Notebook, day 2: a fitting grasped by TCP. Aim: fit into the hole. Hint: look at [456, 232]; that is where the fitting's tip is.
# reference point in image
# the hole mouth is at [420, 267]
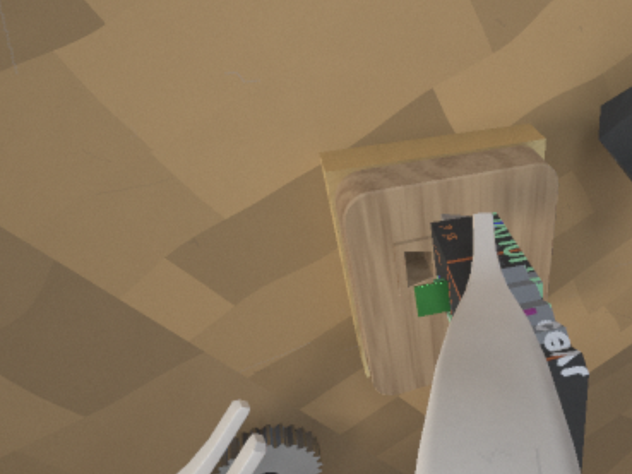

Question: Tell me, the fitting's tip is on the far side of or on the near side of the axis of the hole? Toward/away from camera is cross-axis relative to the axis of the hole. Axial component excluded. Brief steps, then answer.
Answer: Tip at [456, 232], hole at [420, 267]
Gap along the axis ≈ 10.1 mm
Pushed straight in, it lands at [446, 215]
Its miss has a component of 33.9 px to the near side
Scale that way ≈ 2.41 px/mm
Offset = 33.9 / 2.41 = 14.1 mm
Answer: Near side

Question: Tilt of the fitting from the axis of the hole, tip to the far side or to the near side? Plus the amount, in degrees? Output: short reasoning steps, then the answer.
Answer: If it were straight, the fitting would be seen about 38° from end-on
It's seen about 30° from end-on
Its back end leans 38 - 30 = 8° to the near side, so its tip points to the far side
Answer: 8 degrees to the far side

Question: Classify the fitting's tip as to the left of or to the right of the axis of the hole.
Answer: Right

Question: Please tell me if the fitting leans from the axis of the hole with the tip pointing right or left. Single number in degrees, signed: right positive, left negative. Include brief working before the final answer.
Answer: Tip at [456, 232]
10 mm back along its center line: [464, 247]
If it were straight, that would be at [467, 250]
The difference has a component of 1.9 px left
At about 3.39 px/mm, that's 1.9 / 3.39 = 0.6 mm
Its back end leans asin(0.6 / 10) = 3° that way, so its tip points right
Answer: 3
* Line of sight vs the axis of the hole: 39 degrees
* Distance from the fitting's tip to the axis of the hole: 21.0 mm
